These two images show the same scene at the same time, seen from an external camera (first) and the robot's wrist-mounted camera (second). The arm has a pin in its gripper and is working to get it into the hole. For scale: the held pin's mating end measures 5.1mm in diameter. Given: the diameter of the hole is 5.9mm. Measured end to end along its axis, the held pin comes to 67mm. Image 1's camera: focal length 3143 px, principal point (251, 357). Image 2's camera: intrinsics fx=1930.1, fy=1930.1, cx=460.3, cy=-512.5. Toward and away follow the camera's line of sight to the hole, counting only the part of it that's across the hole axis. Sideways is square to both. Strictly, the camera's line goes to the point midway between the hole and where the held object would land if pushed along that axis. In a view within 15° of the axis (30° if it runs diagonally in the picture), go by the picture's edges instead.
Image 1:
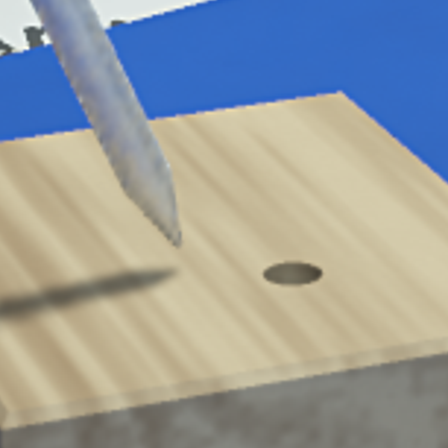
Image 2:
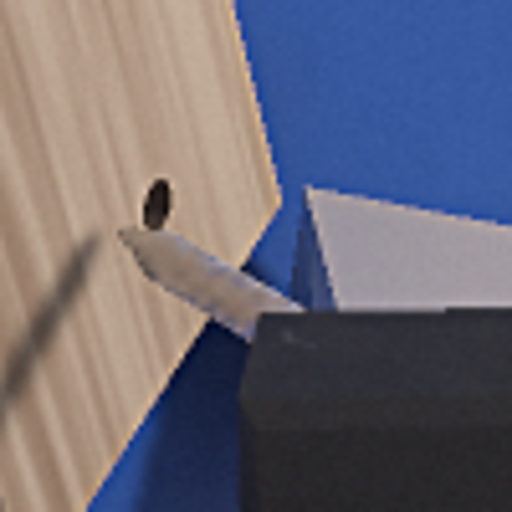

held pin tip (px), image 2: (120, 231)
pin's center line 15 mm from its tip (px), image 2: (204, 281)
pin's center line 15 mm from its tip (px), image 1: (117, 118)
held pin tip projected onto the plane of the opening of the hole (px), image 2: (101, 228)
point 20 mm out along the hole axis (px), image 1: (288, 81)
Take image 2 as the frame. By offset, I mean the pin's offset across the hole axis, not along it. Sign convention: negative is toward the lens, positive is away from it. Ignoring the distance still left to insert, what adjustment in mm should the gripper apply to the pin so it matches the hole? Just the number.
10.8
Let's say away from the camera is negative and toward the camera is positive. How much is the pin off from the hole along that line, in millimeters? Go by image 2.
+10.8 mm
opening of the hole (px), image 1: (292, 273)
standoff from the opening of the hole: 0.24 cm
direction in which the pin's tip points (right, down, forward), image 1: [0.39, 0.80, 0.45]
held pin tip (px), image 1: (179, 246)
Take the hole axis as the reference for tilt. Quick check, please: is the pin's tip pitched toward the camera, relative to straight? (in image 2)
No
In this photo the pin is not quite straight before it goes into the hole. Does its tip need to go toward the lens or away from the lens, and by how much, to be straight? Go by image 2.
Toward the lens, 18°
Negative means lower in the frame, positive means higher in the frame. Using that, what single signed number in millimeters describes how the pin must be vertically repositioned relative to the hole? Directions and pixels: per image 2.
+3.1 mm
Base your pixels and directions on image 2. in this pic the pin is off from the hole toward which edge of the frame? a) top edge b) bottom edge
b
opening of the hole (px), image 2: (157, 206)
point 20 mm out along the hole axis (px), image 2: (312, 230)
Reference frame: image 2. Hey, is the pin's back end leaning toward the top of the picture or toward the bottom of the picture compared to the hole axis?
down
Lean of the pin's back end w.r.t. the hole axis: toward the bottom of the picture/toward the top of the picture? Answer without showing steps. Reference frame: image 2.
down
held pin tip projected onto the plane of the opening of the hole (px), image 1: (180, 268)
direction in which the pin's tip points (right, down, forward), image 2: [-0.71, -0.08, 0.70]
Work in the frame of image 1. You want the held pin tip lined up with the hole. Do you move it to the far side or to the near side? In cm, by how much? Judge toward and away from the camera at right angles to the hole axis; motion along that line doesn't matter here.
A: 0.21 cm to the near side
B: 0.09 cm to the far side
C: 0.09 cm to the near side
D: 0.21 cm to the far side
A
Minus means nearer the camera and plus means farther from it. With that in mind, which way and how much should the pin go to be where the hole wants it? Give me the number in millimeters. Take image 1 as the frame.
-2.1 mm
